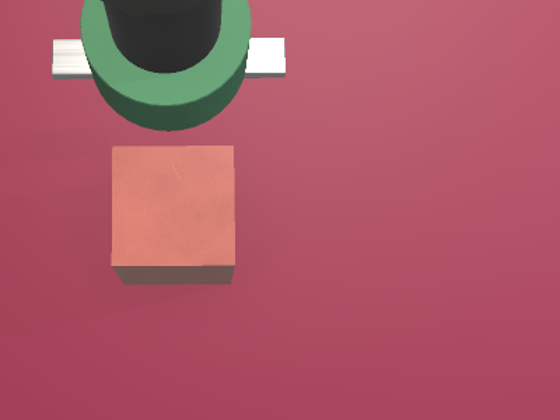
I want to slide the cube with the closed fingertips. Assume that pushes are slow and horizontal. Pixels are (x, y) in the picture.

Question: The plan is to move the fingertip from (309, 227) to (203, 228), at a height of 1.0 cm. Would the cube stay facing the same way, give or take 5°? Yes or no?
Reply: Yes
